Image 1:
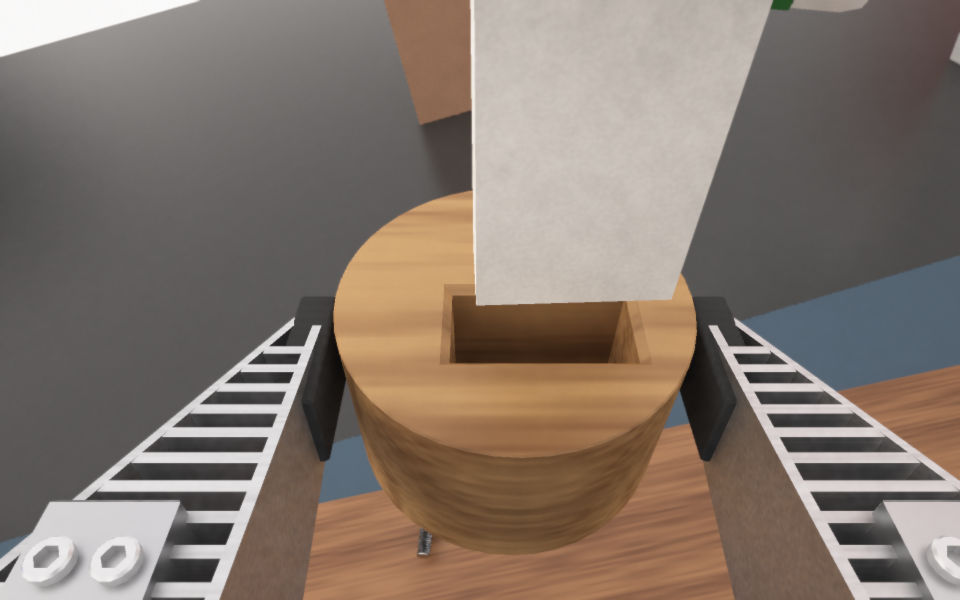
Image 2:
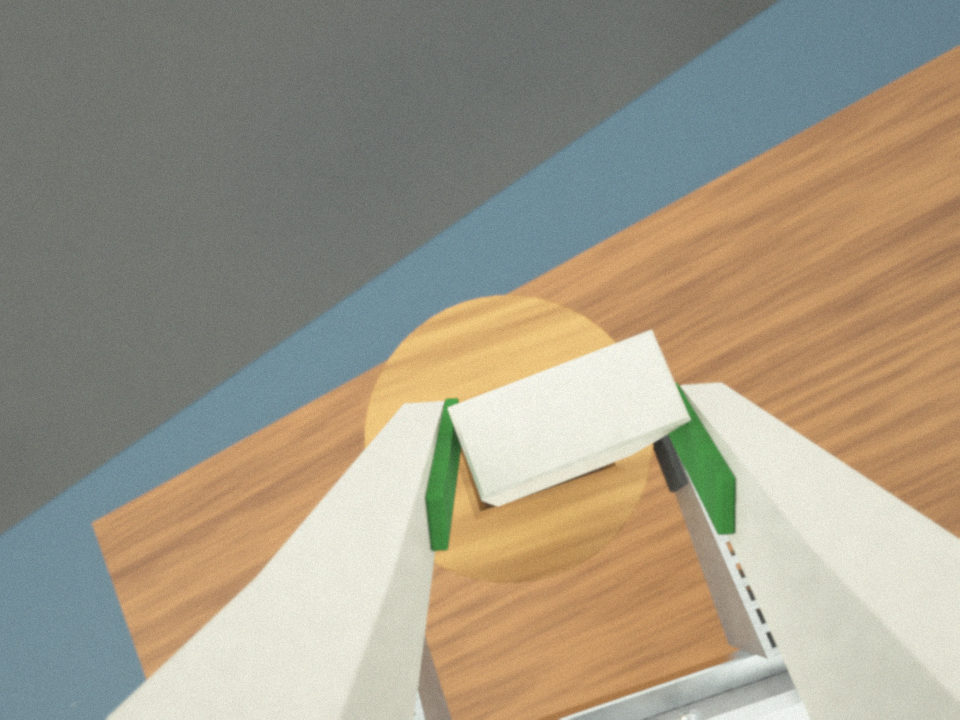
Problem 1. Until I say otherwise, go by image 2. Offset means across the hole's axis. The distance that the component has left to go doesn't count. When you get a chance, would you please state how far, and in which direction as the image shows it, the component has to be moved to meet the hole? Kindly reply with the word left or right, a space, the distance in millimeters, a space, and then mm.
left 3.5 mm
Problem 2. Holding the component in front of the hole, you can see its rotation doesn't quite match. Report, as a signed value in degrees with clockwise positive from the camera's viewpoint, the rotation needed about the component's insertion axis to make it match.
+2 degrees
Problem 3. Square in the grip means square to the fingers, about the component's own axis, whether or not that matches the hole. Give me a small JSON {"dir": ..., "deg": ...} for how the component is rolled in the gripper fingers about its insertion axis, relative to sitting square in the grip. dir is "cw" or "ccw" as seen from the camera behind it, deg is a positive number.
{"dir": "ccw", "deg": 17}
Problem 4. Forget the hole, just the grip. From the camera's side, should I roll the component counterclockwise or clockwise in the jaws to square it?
clockwise
